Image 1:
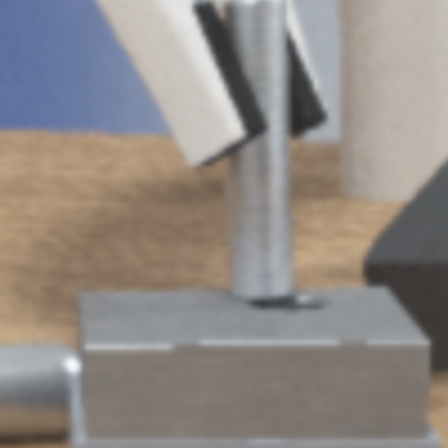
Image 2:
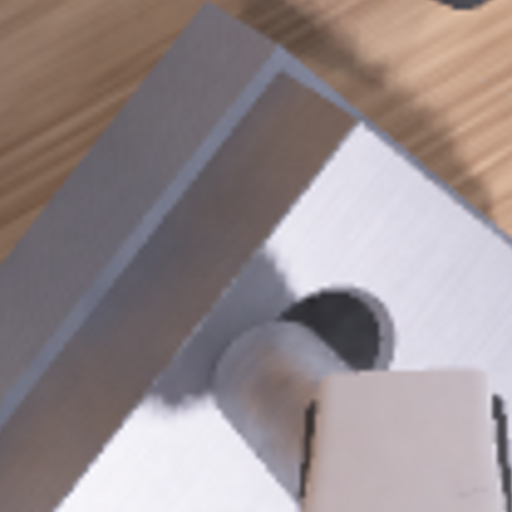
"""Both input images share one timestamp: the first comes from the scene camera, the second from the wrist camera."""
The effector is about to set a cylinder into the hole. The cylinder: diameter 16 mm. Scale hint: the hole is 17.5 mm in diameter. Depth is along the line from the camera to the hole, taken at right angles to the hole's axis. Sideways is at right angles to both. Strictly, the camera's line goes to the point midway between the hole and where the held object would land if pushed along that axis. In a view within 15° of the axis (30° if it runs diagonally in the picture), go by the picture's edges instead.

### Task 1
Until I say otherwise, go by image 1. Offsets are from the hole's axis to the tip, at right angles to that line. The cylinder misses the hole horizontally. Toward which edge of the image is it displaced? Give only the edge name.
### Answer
left

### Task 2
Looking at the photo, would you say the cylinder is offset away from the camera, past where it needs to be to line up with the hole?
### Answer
Yes

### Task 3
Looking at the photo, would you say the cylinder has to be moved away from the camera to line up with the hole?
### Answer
No

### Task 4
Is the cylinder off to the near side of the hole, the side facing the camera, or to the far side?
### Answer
far

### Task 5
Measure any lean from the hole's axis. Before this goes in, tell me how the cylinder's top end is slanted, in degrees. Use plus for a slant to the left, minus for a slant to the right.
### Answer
+2°

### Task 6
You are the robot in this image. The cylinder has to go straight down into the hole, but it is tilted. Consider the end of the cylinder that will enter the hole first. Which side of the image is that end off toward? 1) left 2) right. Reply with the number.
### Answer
2

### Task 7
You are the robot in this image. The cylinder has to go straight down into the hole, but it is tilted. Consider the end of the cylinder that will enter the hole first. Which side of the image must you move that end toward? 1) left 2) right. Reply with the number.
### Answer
1
